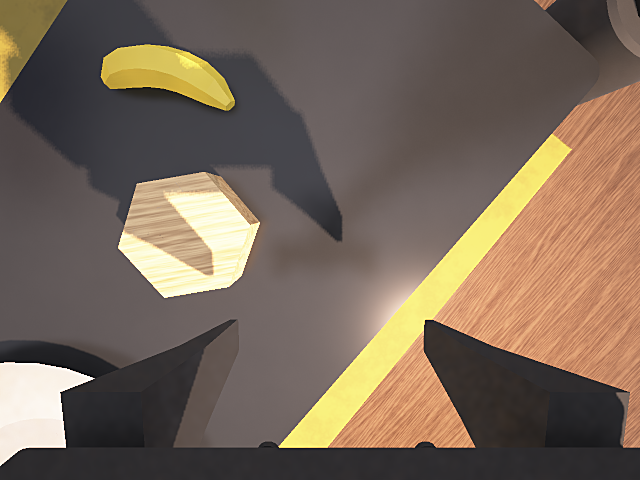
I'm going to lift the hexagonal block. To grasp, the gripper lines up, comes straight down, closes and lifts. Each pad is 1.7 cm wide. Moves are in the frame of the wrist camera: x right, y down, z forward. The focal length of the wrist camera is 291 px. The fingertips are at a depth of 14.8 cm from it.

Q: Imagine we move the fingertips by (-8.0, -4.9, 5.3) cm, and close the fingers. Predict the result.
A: A finger hits the hexagonal block on the way in.

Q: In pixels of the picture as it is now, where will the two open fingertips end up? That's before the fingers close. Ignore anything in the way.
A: (144, 238) and (280, 238)

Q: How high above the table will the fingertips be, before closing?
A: 1.7 cm

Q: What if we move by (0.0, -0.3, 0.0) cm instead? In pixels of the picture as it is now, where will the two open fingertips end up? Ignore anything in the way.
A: (238, 327) and (423, 327)

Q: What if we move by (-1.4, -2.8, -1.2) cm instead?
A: (200, 283) and (402, 283)
